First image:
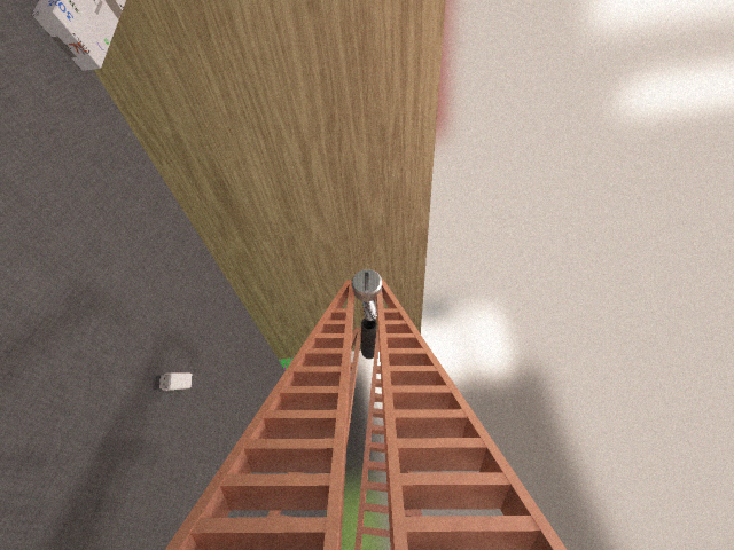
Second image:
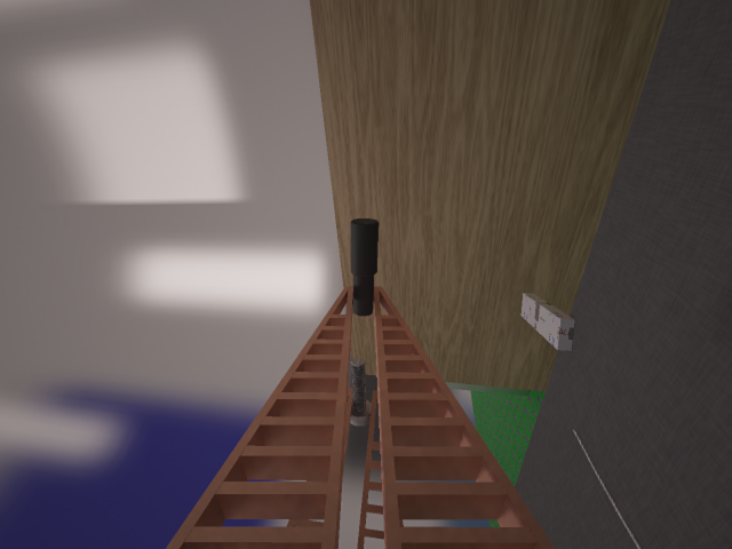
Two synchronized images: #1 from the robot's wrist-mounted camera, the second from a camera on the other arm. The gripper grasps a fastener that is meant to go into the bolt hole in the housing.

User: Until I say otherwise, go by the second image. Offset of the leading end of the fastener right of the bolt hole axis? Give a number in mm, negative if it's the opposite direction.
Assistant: -2

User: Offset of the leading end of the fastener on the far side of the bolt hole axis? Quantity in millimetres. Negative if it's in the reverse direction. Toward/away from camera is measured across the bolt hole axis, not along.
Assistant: -8

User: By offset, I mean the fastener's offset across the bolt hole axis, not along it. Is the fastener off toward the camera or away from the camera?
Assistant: toward the camera

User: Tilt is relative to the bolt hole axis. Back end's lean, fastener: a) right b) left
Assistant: a

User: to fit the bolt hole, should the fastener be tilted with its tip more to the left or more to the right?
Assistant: right
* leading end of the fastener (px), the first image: (370, 314)
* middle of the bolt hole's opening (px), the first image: (369, 323)
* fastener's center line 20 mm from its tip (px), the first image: (368, 299)
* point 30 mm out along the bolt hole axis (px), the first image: (368, 301)
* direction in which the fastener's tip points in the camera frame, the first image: [0.06, 0.53, 0.85]
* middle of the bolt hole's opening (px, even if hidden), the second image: (363, 311)
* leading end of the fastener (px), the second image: (358, 361)
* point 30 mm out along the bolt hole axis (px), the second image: (362, 355)
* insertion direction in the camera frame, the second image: [0.02, -0.93, -0.38]
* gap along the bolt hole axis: 28 mm
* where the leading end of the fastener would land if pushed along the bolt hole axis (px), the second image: (359, 318)
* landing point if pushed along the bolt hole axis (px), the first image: (371, 334)
